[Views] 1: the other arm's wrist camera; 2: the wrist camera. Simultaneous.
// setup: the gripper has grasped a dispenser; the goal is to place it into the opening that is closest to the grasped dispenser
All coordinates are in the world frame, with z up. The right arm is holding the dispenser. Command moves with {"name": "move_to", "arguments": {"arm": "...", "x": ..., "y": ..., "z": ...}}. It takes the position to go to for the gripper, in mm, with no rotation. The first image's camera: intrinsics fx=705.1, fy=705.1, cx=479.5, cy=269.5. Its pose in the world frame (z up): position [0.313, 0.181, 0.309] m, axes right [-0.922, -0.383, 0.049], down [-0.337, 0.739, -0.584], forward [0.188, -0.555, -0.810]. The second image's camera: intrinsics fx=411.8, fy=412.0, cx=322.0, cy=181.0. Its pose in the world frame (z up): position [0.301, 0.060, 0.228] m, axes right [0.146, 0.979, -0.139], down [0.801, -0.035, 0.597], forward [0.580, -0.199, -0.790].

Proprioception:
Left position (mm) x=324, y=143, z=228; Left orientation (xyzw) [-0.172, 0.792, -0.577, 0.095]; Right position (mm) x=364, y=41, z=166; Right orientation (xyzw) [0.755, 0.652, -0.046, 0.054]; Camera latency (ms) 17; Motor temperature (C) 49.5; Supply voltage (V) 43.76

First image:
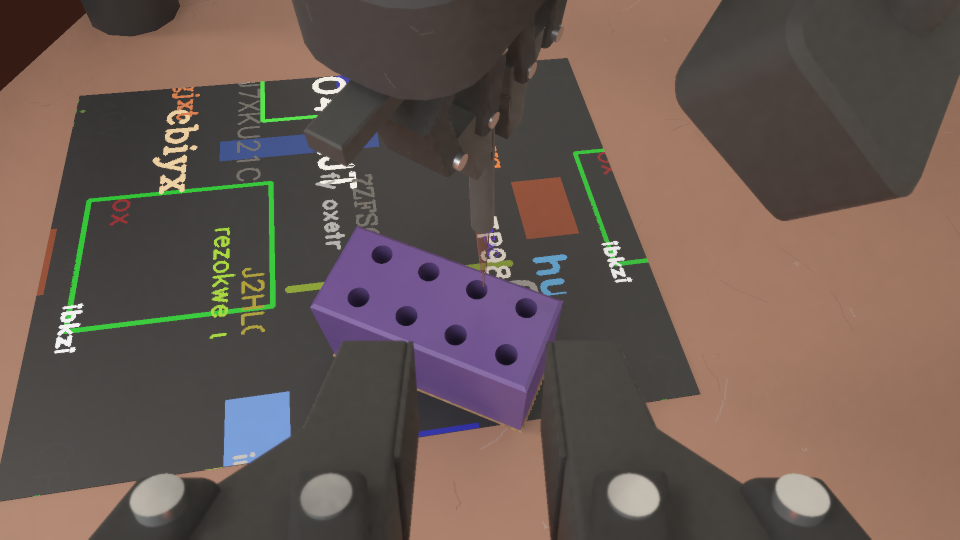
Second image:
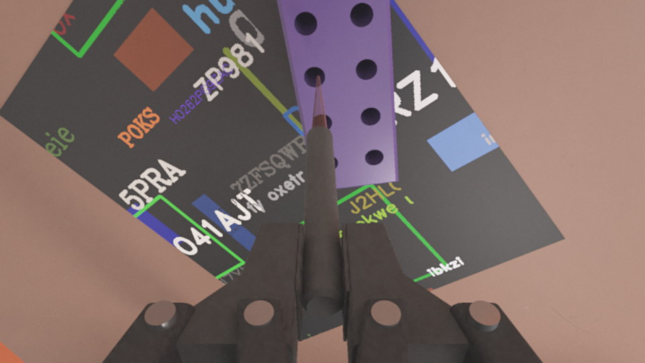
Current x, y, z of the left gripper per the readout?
x=324, y=143, z=228
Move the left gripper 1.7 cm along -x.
{"name": "move_to", "arguments": {"arm": "left", "x": 307, "y": 143, "z": 228}}
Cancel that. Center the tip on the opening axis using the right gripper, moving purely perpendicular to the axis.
{"name": "move_to", "arguments": {"arm": "right", "x": 368, "y": 39, "z": 166}}
